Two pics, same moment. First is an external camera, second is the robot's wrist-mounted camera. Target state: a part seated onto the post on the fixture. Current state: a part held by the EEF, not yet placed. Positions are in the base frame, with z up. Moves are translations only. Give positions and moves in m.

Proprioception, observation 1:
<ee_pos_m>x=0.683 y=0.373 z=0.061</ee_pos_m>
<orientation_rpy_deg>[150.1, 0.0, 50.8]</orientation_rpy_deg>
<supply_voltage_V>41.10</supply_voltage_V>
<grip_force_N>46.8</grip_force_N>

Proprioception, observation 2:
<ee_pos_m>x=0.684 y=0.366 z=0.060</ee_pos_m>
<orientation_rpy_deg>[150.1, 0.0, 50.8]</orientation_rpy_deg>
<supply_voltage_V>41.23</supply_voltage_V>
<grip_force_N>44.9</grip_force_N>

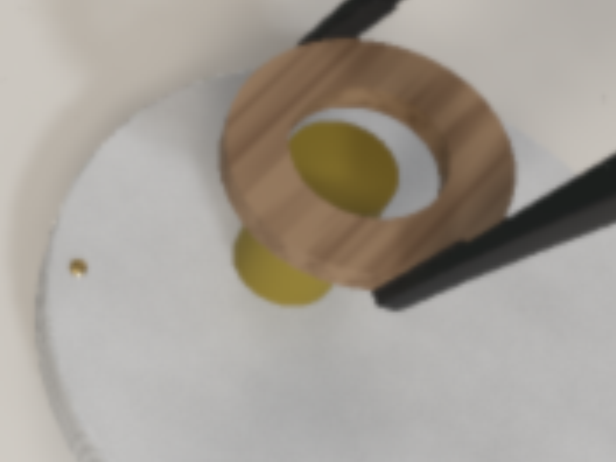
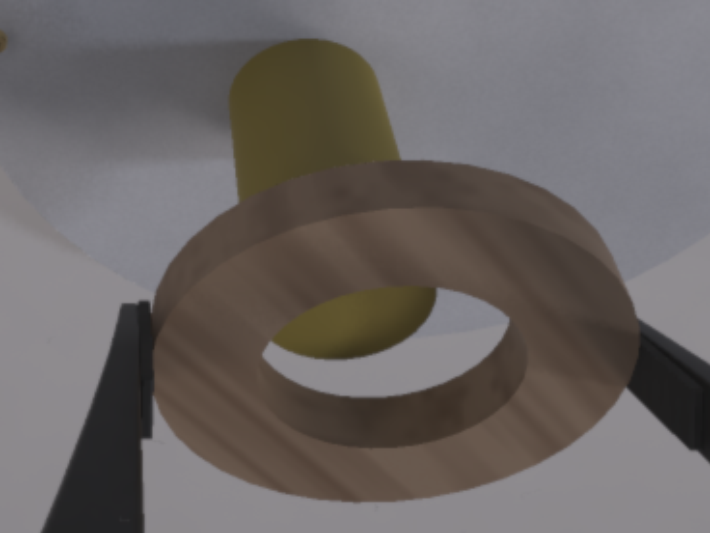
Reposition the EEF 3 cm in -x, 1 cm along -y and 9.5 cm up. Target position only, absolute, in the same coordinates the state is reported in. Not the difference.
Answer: x=0.654 y=0.356 z=0.155
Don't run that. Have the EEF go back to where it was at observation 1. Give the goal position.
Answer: x=0.683 y=0.373 z=0.061
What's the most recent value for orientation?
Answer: [150.1, 0.0, 50.8]
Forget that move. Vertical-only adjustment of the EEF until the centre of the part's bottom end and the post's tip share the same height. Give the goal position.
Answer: x=0.684 y=0.366 z=0.055
